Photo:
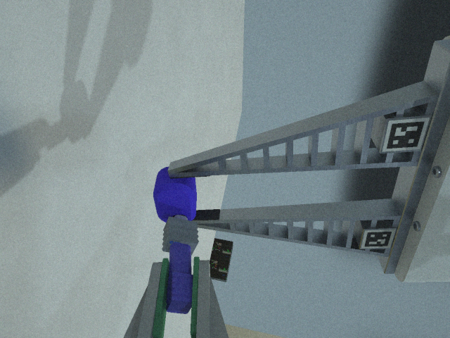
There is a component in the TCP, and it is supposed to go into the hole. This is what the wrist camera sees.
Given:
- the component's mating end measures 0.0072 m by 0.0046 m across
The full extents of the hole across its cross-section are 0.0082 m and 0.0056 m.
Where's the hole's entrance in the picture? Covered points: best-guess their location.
(179, 218)
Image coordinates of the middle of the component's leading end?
(180, 218)
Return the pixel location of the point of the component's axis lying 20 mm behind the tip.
(180, 248)
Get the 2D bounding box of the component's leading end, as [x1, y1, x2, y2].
[173, 214, 187, 221]
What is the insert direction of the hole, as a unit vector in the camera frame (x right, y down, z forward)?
[-0.04, -0.62, 0.78]
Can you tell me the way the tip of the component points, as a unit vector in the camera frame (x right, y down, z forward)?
[-0.11, -0.59, 0.80]
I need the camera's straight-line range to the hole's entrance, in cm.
16.6 cm
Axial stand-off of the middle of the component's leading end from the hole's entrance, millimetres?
1.3 mm
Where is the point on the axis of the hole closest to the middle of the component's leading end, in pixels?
(179, 220)
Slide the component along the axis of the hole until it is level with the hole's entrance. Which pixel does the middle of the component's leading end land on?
(180, 216)
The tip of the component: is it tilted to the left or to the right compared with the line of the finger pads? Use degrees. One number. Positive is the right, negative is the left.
-4
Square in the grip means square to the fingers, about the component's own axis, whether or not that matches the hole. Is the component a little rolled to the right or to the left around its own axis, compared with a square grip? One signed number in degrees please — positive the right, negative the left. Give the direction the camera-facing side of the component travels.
24
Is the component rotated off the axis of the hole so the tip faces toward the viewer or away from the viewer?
away
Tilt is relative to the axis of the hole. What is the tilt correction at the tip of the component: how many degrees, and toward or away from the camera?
2° toward the camera
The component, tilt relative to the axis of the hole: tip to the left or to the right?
left
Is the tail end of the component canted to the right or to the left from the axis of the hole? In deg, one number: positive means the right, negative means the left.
4
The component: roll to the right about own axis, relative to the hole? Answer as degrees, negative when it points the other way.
24
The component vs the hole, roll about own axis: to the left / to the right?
right
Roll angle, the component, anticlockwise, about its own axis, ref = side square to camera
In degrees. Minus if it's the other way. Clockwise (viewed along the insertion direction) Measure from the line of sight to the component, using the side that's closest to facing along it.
-18
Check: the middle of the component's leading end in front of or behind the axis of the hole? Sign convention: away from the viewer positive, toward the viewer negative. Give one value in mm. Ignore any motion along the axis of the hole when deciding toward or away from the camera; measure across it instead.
-1.6
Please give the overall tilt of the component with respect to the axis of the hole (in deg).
5
